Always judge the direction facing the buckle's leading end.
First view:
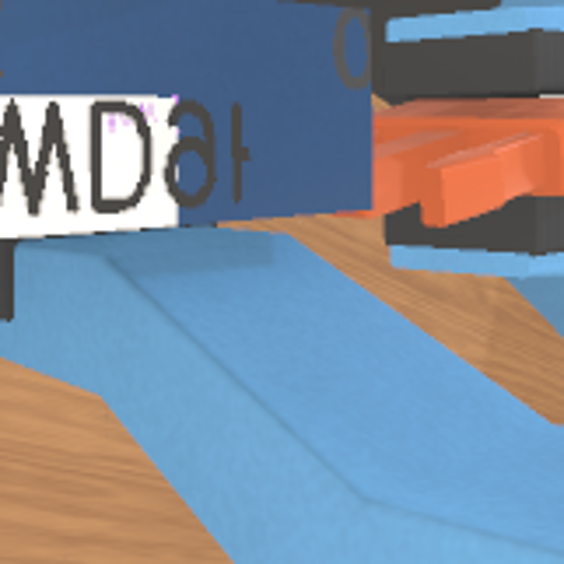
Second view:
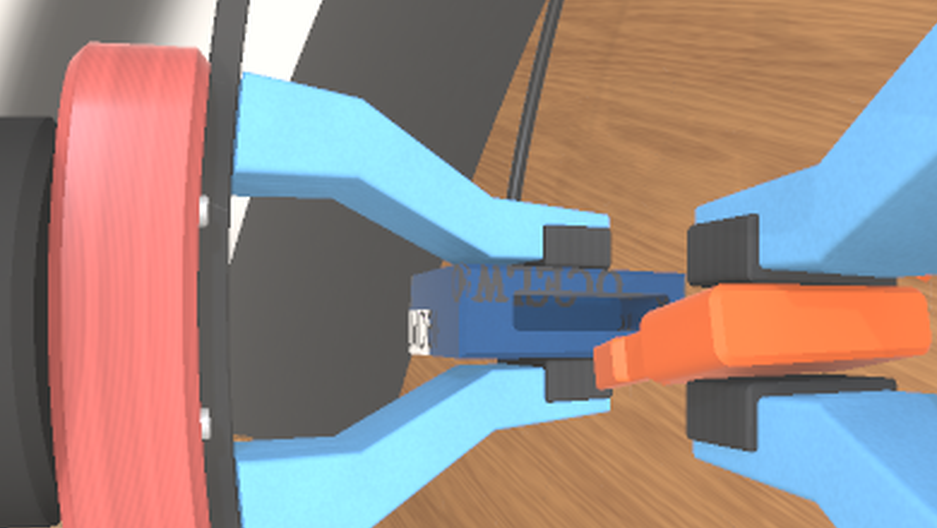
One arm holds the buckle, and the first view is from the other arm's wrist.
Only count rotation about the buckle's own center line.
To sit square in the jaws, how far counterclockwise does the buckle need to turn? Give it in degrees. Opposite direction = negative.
2
